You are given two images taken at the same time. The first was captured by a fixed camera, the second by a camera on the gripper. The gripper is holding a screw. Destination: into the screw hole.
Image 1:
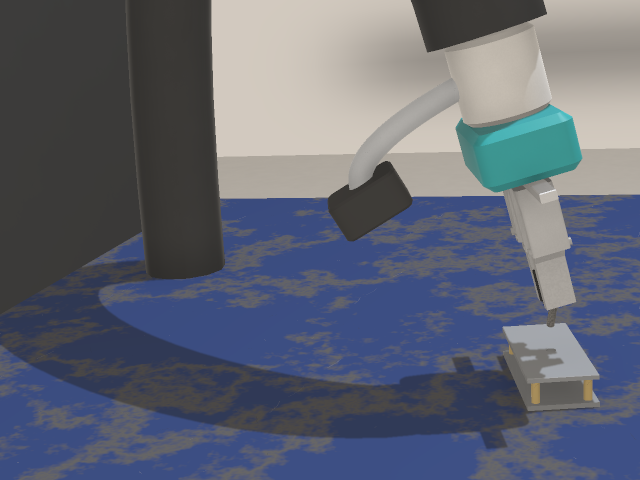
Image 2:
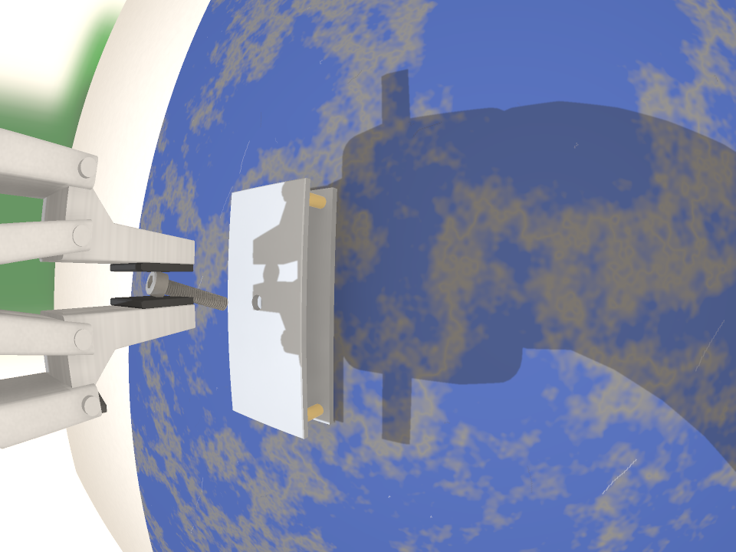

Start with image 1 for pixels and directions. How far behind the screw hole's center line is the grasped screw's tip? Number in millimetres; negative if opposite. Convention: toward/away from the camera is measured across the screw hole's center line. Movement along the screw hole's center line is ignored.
-0.5

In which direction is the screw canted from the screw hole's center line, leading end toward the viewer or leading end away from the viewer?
Away

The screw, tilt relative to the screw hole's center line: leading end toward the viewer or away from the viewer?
Away

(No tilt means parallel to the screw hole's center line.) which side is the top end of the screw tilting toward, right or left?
right

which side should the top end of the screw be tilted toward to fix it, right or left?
left
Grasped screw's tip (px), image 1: (550, 325)
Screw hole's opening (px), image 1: (551, 350)
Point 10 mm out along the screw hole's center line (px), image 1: (550, 334)
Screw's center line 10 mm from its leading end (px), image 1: (552, 311)
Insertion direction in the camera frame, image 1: [0.07, 0.97, 0.24]
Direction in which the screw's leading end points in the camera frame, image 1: [-0.03, 0.87, 0.49]
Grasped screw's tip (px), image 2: (224, 304)
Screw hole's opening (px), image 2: (257, 302)
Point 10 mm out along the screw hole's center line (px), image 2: (236, 304)
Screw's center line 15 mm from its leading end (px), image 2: (187, 293)
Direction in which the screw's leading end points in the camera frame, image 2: [0.54, 0.28, 0.80]
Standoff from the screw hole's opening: 16.0 mm
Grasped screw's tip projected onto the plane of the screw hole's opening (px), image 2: (257, 301)
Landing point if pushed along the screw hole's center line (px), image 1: (550, 350)

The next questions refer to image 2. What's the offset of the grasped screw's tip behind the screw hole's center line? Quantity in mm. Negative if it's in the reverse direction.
-0.3

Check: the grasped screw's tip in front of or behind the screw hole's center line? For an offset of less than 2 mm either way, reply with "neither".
neither
